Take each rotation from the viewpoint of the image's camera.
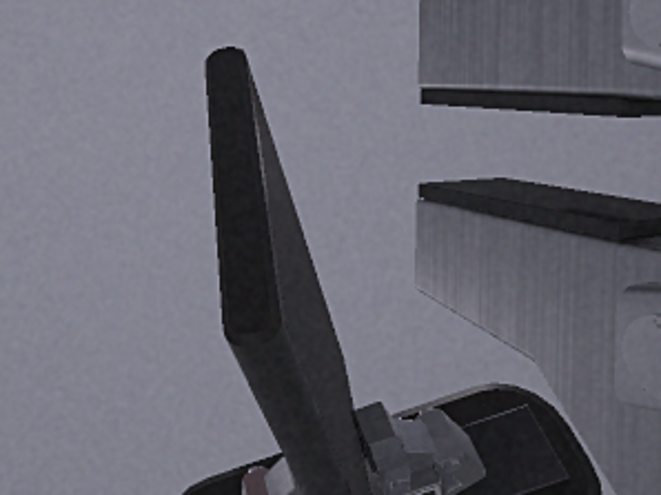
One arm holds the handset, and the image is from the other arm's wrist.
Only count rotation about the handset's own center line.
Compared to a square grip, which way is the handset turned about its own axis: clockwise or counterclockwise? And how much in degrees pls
10° clockwise

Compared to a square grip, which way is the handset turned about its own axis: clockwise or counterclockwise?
Clockwise

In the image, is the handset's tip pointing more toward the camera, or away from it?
Toward
